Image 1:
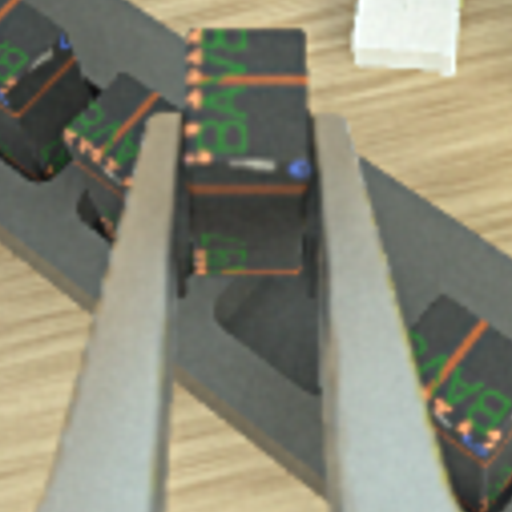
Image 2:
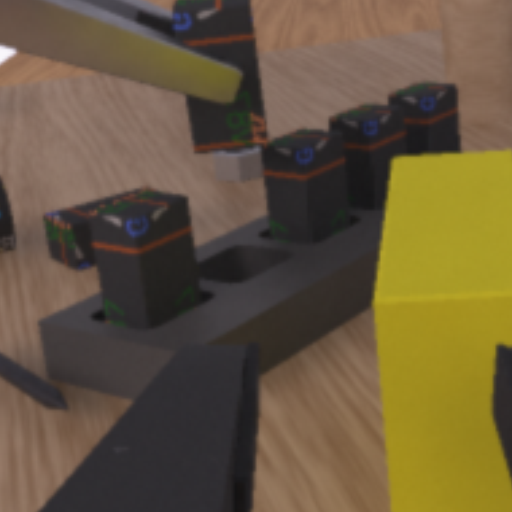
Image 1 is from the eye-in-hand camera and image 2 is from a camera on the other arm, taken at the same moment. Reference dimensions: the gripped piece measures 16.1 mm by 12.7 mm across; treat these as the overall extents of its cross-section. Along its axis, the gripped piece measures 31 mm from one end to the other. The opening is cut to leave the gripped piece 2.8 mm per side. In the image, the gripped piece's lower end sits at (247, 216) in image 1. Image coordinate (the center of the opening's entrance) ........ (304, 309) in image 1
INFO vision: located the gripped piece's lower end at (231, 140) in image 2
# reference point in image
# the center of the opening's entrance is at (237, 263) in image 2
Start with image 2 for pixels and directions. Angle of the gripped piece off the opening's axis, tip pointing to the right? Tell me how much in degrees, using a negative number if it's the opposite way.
1.3
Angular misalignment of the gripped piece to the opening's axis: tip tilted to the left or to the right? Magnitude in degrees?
Right, 1.3 deg
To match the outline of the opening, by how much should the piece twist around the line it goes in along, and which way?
Anticlockwise, 49.8°.
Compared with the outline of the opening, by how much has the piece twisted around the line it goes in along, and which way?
Clockwise, 49.8°.
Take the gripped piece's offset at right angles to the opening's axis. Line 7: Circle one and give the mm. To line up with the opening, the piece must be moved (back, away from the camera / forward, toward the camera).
Forward, toward the camera, 4.8 mm
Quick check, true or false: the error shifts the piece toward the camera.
False
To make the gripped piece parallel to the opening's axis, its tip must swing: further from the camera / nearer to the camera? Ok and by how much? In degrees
Nearer, 6.6 deg
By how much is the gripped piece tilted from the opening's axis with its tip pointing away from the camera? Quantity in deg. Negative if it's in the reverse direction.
6.6
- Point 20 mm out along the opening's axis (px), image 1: (291, 249)
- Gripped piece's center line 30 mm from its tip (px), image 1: (247, 97)
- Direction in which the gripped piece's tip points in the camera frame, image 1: [0.00, 0.46, 0.89]
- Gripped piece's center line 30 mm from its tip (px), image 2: (212, 6)
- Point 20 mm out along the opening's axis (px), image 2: (227, 177)
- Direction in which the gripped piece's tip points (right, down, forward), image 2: [0.08, 0.91, 0.42]
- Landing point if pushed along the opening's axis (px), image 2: (245, 255)
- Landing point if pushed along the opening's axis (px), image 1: (269, 300)
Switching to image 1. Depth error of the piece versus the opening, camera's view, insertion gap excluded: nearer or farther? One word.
farther
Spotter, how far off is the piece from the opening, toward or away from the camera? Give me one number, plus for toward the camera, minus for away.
-2.6 mm
